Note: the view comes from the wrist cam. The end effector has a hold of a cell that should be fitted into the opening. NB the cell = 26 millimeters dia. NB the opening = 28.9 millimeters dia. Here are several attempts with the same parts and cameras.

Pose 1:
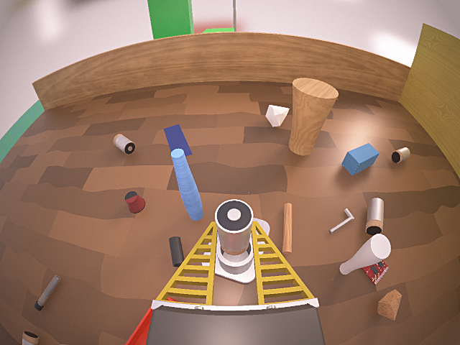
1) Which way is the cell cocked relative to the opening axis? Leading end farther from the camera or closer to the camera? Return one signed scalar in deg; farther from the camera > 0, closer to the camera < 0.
0
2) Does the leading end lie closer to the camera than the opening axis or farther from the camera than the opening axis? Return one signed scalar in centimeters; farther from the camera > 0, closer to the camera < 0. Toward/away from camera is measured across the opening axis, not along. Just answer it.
+0.2
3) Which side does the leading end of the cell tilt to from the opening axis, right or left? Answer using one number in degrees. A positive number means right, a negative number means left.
0

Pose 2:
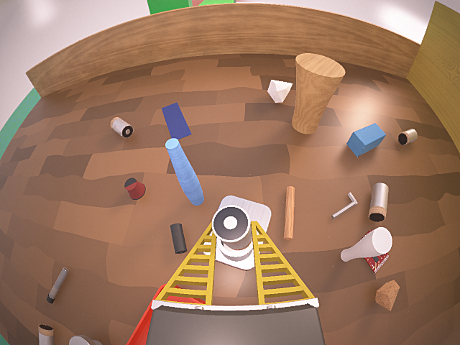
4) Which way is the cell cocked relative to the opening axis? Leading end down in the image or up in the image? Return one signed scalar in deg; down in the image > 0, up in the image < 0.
-3
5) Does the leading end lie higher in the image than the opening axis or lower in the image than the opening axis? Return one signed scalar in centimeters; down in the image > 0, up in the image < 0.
0.0
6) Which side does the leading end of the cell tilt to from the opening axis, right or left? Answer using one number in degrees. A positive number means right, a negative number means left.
+5
